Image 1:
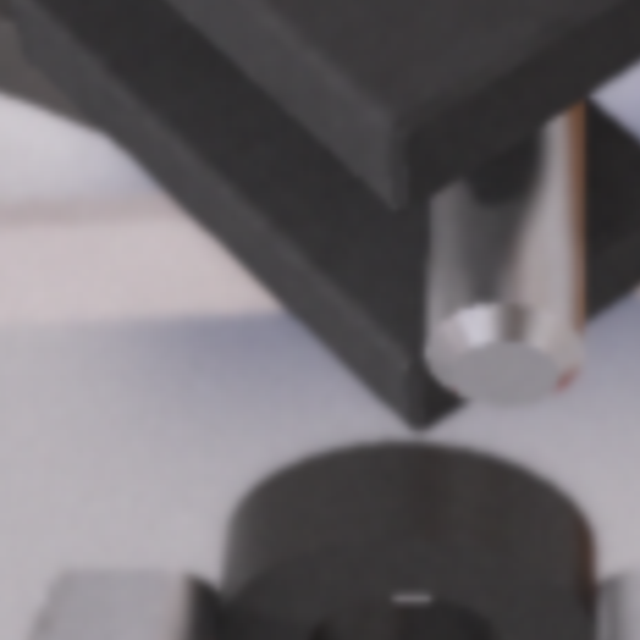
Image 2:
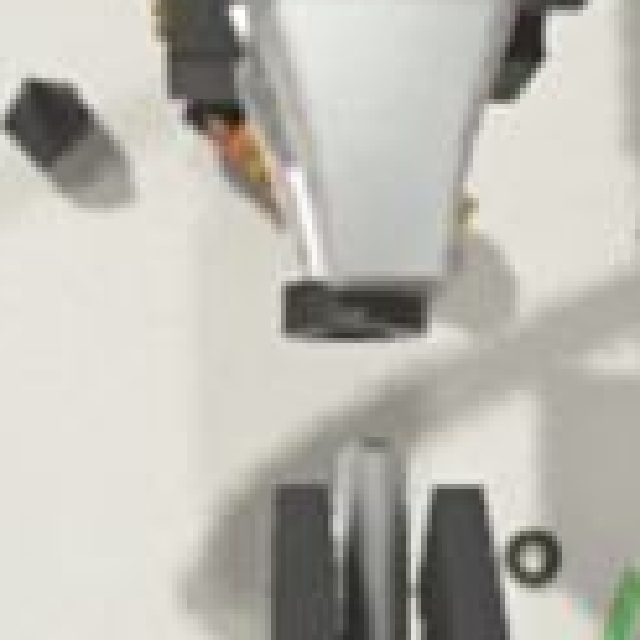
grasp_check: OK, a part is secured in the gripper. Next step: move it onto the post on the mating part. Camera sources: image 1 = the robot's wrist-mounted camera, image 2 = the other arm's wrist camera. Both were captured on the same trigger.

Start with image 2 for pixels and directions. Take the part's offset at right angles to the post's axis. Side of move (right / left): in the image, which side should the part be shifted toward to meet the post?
Right
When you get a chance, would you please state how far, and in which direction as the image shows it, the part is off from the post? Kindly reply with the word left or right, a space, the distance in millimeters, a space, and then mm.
left 2 mm
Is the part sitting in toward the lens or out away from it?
in
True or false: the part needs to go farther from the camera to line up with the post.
True
